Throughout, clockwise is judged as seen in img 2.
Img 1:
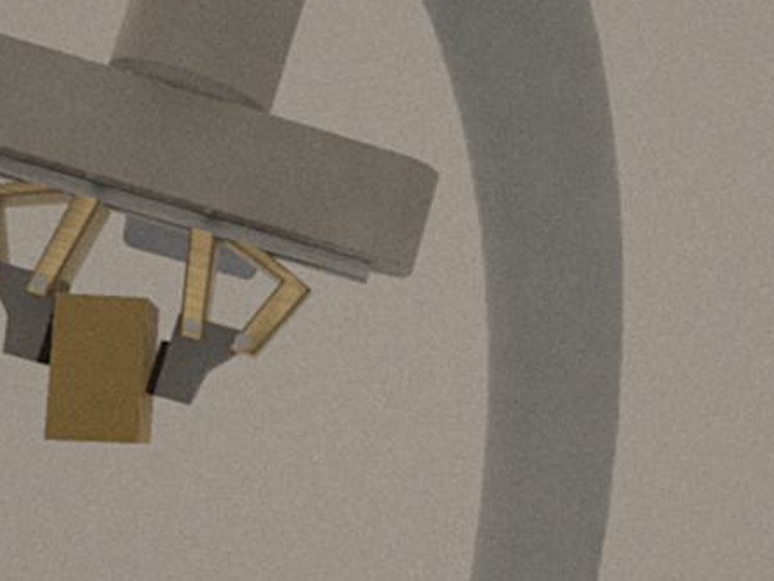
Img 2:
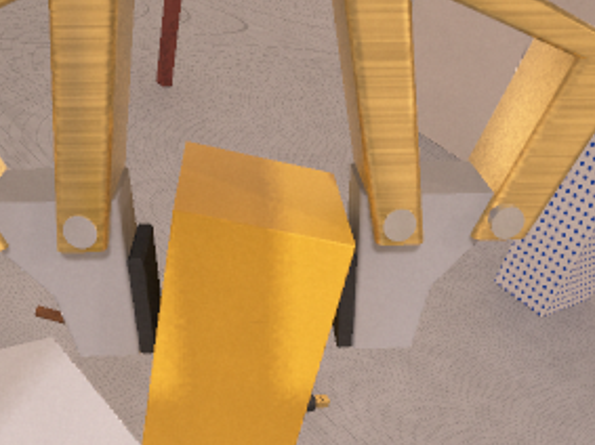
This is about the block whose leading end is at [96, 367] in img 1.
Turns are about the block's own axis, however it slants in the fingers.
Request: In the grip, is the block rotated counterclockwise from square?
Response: No
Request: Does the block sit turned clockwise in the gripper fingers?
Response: Yes
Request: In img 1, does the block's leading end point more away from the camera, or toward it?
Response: Toward
